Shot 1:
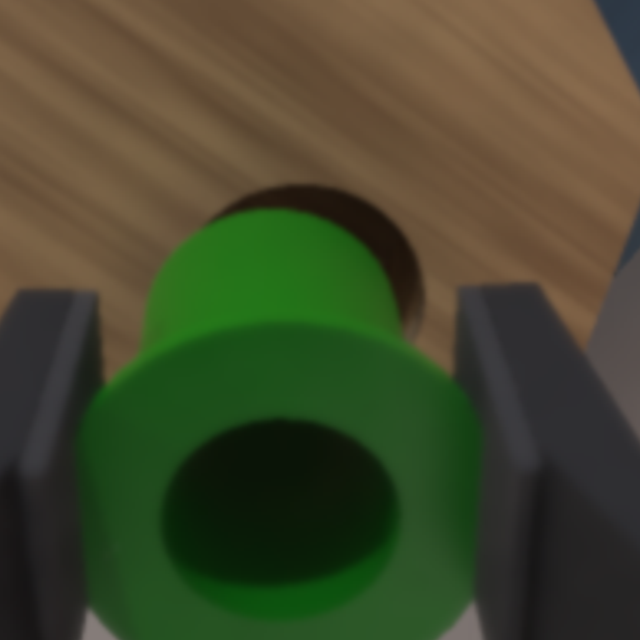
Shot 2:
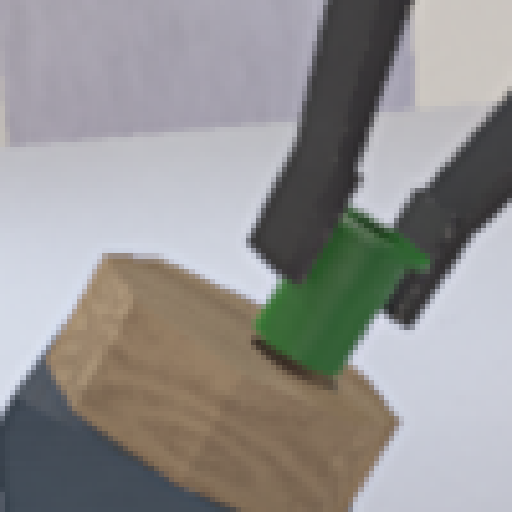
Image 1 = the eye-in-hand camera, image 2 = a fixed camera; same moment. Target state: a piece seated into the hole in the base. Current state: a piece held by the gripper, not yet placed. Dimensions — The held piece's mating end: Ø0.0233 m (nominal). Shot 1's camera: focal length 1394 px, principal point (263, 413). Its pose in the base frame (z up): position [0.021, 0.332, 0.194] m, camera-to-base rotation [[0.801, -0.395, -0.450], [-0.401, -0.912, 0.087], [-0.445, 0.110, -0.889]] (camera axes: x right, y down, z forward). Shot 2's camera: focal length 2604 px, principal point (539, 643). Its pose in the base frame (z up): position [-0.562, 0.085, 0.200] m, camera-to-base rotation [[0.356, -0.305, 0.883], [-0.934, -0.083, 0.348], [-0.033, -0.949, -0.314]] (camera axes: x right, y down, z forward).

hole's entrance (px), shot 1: (300, 303)
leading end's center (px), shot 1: (270, 329)
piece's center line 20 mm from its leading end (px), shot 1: (276, 433)
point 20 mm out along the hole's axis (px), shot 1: (304, 399)
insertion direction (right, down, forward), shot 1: [0.00, -0.47, 0.88]
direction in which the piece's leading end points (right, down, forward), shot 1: [-0.02, -0.47, 0.88]
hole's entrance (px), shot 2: (295, 364)
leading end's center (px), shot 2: (296, 349)
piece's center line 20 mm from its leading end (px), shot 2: (341, 276)
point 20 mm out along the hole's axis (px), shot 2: (338, 291)
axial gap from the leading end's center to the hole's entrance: 3.7 mm
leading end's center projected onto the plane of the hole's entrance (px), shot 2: (288, 363)
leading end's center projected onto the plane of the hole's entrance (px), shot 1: (270, 313)

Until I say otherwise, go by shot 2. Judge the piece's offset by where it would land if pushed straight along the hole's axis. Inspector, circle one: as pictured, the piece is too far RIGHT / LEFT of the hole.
Left

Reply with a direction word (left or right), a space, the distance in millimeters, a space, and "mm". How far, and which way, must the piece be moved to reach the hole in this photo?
right 1.5 mm

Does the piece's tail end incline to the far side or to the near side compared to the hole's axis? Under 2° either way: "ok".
ok
